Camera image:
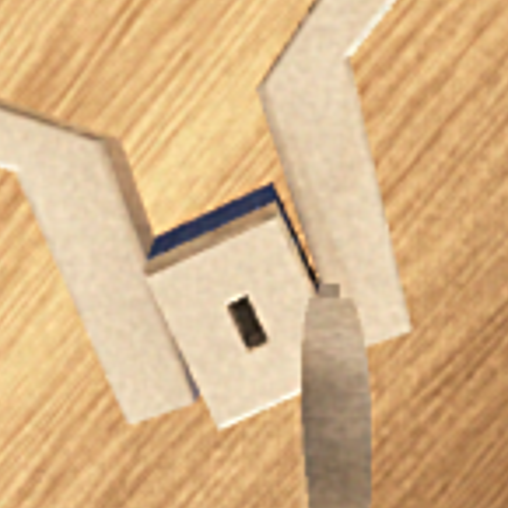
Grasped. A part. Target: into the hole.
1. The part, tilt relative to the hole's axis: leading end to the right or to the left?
Right
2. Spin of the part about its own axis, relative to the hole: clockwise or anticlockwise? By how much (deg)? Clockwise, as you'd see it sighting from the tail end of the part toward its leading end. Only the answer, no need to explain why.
Clockwise, 25.2°
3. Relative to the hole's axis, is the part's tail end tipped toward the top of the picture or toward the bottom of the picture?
Down
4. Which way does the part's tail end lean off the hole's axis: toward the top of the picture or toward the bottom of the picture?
Down
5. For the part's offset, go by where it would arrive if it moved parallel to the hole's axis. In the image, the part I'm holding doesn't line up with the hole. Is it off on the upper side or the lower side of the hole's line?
upper
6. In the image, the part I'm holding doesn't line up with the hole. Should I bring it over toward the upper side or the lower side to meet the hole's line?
lower
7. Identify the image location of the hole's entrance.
[247, 323]
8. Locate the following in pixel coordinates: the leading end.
[328, 306]
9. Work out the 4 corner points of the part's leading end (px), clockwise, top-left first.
[318, 282], [339, 282], [338, 329], [317, 329]
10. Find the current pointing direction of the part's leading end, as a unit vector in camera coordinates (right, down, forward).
[-0.02, -0.54, 0.84]
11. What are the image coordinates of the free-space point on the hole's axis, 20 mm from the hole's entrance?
[249, 368]
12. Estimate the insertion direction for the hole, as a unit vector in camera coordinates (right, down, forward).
[-0.05, -0.32, 0.95]
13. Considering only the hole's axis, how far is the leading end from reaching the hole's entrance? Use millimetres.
Can't tell exactly from nearly end-on: probably 0 to 10 mm. A side view would help.
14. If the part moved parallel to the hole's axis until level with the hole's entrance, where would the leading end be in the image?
[325, 296]
